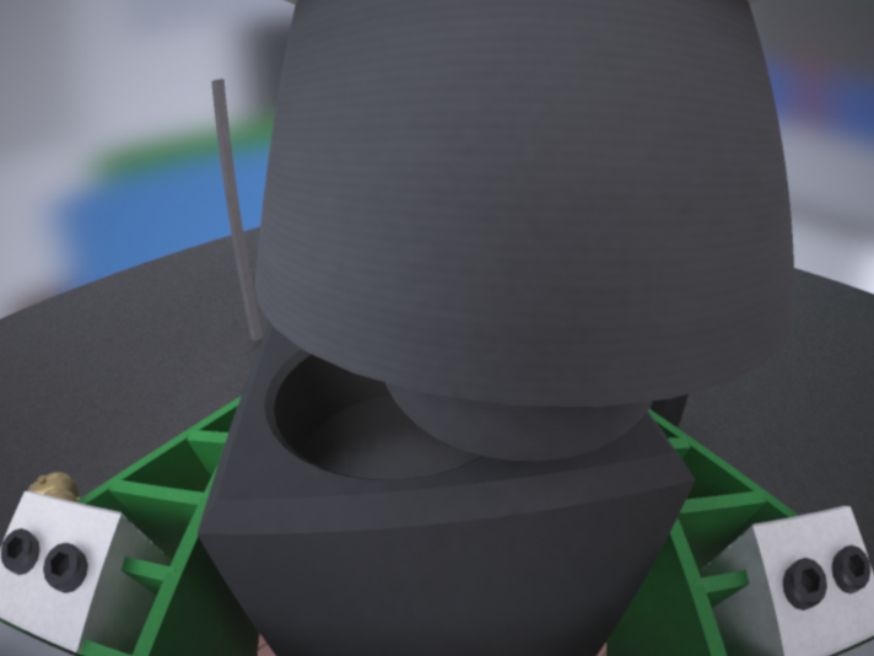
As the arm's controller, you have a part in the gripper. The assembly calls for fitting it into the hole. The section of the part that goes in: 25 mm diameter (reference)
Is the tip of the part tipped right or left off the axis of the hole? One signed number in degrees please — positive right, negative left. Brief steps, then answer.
Tip at (521, 368)
20 mm back along its center line: (527, 144)
If it were straight, that would be at (532, 144)
The difference has a component of 4.7 px left
At about 13.1 px/mm, that's 4.7 / 13.1 = 0.4 mm
Its tail end leans asin(0.4 / 20) = 1° that way, so its tip points right
=> 1
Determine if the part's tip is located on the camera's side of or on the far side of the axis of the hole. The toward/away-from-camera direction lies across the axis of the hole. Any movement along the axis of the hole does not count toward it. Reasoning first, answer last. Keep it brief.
Tip at (521, 368), hole at (396, 381)
Gap along the axis ≈ 6.7 mm
Pushed straight in, it lands at (515, 424)
Its miss has a component of 43.5 px towards the camera
Scale that way ≈ 5.78 px/mm
Offset = 43.5 / 5.78 = 7.5 mm
=> camera's side
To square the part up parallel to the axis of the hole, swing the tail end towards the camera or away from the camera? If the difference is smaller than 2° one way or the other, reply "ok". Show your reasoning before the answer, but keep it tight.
If it were straight, the part would be seen about 57° from end-on
It's seen about 56° from end-on
Its tail end leans 57 - 56 = 1° towards the camera, so its tip points away from the camera
=> ok
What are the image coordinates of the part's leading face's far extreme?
(507, 309)
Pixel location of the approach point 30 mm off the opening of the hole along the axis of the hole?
(374, 101)
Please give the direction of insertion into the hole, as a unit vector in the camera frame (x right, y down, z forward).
[0.06, 0.85, 0.52]
